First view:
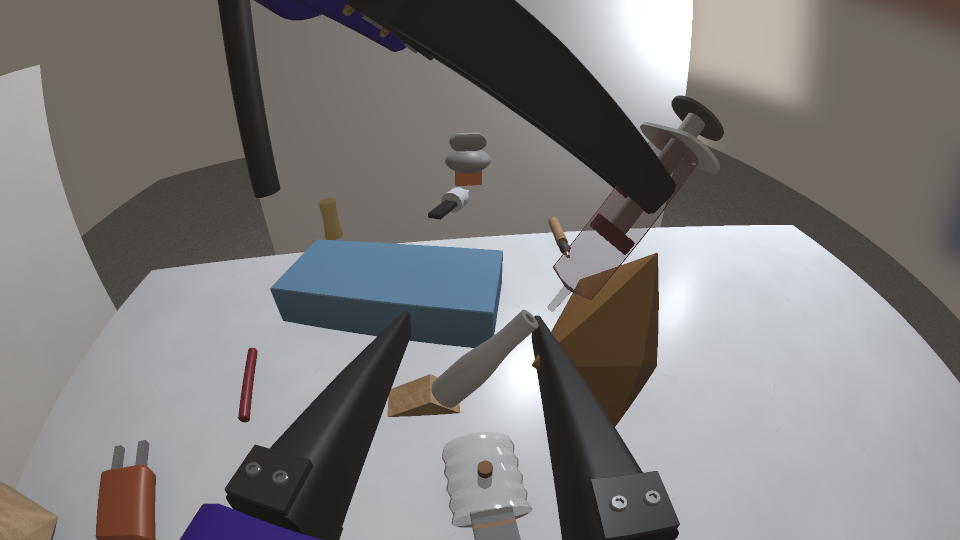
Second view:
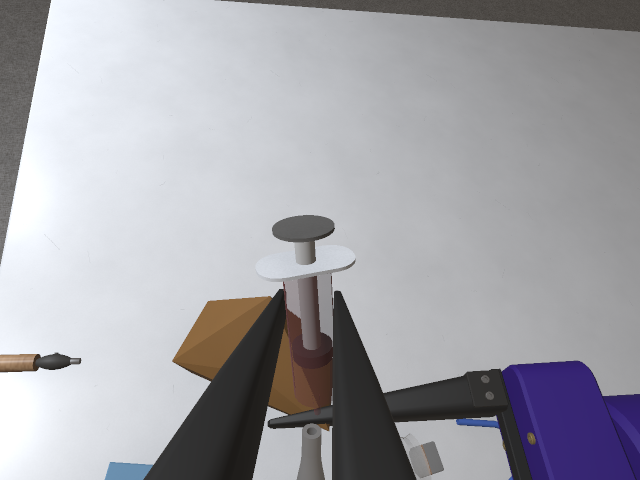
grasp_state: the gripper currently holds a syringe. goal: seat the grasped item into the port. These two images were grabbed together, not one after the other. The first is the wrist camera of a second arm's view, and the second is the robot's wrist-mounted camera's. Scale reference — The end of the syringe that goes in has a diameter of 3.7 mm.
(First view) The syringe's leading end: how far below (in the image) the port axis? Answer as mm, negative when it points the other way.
+2.8
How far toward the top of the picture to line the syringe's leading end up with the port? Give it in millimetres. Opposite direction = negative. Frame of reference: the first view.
+2.8
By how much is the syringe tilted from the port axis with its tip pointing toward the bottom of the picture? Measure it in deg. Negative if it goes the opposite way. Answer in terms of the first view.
+6
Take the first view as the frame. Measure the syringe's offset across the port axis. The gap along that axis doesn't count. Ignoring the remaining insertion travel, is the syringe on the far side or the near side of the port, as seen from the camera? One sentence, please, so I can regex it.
It is on the near side.
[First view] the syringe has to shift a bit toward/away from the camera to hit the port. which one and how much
away, 1.6 mm
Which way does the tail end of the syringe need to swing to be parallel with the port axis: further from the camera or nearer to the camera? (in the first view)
Nearer
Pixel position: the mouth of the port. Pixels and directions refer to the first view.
(530, 318)
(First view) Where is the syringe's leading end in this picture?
(549, 309)
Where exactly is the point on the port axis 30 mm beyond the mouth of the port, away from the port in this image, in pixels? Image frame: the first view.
(582, 269)
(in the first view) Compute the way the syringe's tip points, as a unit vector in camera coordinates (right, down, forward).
[-0.57, 0.76, 0.31]
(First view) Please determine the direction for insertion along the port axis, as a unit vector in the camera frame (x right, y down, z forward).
[-0.64, 0.68, 0.36]
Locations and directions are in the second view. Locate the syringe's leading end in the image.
(317, 412)
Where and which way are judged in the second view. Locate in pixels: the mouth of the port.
(311, 431)
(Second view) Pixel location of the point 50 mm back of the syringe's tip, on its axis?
(311, 328)
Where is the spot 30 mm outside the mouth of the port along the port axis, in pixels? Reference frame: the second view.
(312, 380)
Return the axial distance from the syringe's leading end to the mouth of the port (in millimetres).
9.5 mm
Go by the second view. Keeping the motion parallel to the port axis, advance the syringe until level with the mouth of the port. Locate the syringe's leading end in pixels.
(317, 428)
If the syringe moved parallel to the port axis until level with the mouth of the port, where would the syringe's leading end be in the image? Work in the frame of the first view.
(533, 324)
